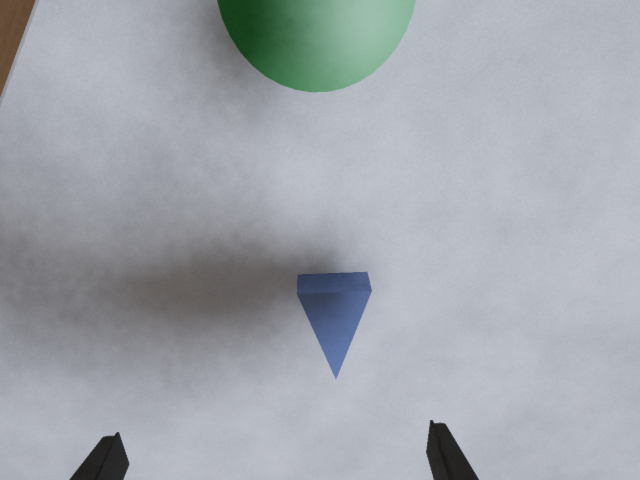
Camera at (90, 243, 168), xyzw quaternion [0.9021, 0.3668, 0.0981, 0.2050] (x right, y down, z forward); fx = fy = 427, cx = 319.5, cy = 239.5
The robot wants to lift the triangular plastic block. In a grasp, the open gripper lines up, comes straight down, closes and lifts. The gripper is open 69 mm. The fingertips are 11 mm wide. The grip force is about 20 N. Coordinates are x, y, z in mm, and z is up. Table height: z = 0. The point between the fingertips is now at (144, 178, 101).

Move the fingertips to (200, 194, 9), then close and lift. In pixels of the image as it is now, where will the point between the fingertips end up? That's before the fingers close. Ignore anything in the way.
(406, 305)

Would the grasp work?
No.
